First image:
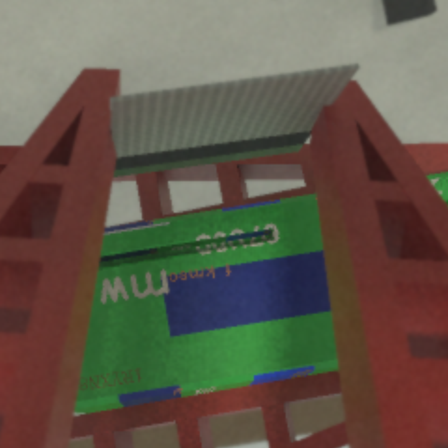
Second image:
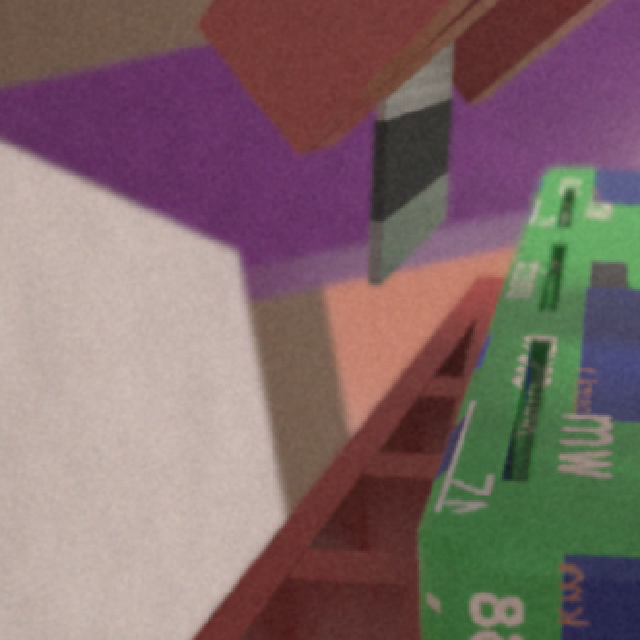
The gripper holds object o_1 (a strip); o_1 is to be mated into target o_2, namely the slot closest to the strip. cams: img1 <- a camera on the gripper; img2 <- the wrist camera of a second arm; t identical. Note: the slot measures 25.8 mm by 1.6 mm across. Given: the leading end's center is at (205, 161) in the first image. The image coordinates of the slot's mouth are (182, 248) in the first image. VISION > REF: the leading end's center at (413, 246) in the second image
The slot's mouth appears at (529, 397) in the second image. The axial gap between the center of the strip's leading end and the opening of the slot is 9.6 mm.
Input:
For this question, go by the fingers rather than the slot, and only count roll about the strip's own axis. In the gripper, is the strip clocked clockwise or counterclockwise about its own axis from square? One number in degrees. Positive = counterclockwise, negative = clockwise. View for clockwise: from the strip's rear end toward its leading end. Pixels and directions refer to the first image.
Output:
11.9

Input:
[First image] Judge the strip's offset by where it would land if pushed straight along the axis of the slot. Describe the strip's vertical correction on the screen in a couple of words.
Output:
Move it down

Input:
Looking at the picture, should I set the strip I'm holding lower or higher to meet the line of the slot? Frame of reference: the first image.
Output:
lower

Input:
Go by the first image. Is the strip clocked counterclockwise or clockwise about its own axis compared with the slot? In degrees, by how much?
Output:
0.6 degrees clockwise

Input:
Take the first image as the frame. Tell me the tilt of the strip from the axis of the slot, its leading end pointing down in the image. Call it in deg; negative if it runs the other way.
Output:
-3.5

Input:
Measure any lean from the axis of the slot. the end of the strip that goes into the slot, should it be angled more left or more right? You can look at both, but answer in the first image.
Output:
right

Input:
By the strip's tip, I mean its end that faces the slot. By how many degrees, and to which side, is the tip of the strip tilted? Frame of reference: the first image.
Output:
3.4° to the left
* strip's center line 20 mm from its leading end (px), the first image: (221, 120)
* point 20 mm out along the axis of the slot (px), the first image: (182, 214)
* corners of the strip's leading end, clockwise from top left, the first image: (114, 171), (295, 146), (296, 152), (114, 177)
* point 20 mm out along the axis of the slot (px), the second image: (534, 113)
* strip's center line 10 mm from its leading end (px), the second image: (420, 106)
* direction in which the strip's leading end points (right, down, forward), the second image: [-0.09, 0.94, 0.31]
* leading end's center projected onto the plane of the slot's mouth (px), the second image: (416, 368)
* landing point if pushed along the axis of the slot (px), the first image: (203, 181)

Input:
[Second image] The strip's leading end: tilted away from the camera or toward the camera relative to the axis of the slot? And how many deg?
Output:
2.3 degrees toward

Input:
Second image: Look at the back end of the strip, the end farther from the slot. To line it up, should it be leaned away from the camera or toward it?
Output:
Toward it
